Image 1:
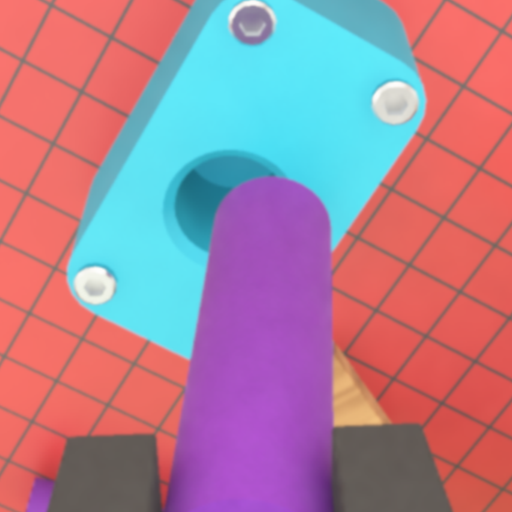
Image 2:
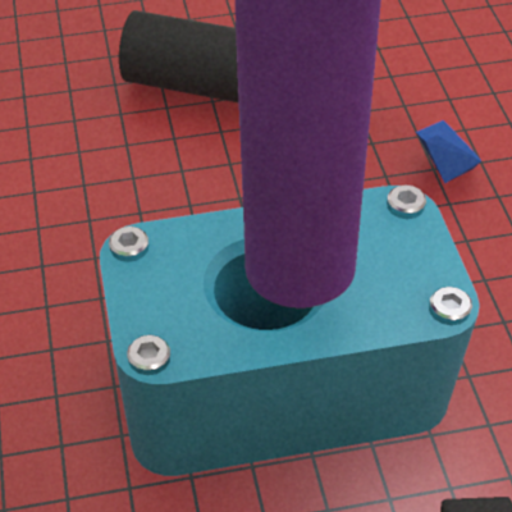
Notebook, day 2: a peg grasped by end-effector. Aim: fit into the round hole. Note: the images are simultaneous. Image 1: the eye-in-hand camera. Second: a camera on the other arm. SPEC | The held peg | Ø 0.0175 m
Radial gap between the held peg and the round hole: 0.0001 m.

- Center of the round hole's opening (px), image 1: (230, 212)
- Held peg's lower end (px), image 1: (272, 230)
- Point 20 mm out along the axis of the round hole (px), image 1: (227, 274)
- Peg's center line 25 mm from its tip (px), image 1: (265, 316)
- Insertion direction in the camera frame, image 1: [0.03, -0.47, 0.88]
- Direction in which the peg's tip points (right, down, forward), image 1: [0.07, -0.47, 0.88]
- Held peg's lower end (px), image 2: (300, 266)
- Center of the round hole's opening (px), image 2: (266, 282)
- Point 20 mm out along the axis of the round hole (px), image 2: (268, 196)
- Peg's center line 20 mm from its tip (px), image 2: (302, 169)
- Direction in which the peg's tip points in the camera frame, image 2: [0.05, 0.60, 0.80]
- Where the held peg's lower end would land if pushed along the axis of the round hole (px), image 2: (297, 300)
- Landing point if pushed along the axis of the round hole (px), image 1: (272, 204)
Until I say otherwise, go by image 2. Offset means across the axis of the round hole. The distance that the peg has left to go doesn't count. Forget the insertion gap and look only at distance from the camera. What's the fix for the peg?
Move it away from the camera.
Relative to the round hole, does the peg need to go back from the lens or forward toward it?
Back from the lens, 3.6 mm.
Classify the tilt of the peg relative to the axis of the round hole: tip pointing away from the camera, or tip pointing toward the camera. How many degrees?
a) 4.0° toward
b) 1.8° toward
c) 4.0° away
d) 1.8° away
b
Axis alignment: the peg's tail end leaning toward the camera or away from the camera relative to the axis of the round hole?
Away
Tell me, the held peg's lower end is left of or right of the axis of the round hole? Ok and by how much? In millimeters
5.5 mm right
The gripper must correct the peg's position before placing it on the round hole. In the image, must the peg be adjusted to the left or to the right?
To the left
